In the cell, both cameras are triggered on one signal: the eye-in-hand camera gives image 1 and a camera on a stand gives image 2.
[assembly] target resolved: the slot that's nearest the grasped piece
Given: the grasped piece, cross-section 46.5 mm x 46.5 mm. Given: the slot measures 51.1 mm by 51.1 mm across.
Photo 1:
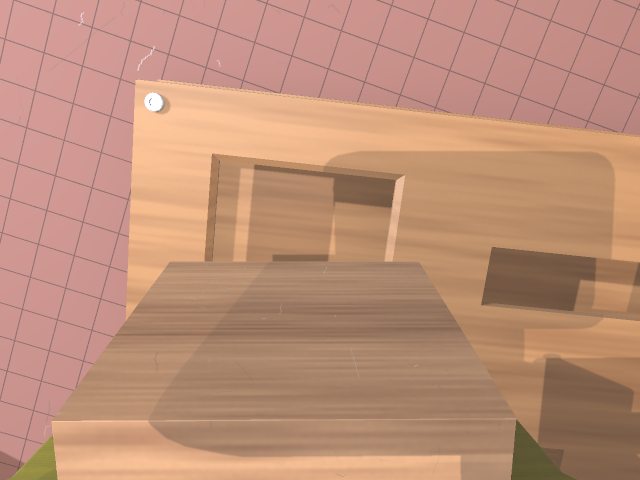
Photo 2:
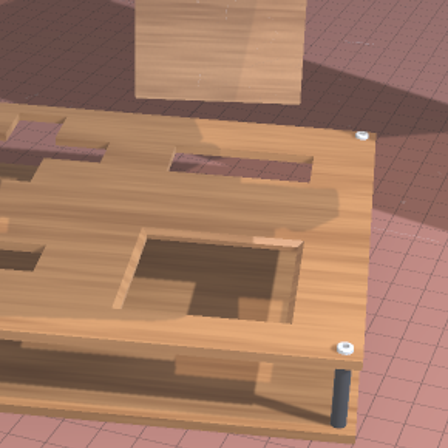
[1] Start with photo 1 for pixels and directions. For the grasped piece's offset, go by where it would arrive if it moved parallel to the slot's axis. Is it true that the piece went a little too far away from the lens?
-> Yes
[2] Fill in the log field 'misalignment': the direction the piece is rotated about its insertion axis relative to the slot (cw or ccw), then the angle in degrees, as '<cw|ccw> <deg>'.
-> ccw 6
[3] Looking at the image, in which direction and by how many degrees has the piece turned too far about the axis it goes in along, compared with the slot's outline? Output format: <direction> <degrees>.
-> counterclockwise 6
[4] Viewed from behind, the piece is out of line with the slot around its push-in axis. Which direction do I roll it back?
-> Clockwise
